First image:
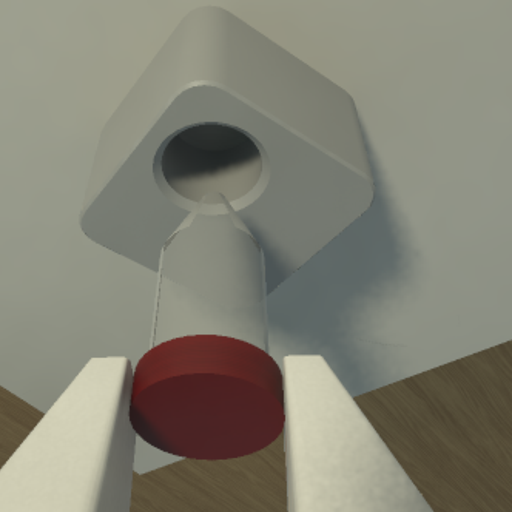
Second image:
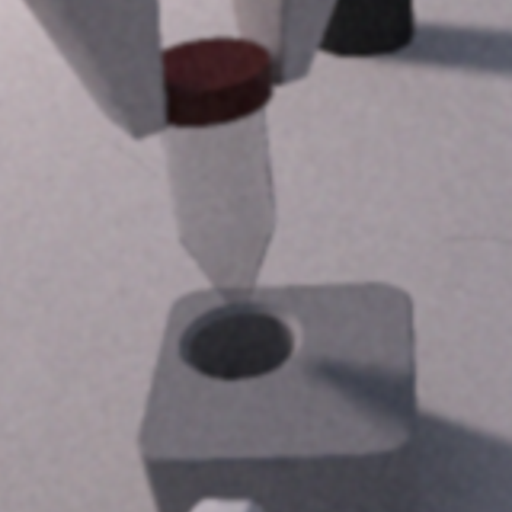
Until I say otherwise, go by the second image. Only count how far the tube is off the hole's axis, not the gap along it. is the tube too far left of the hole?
no
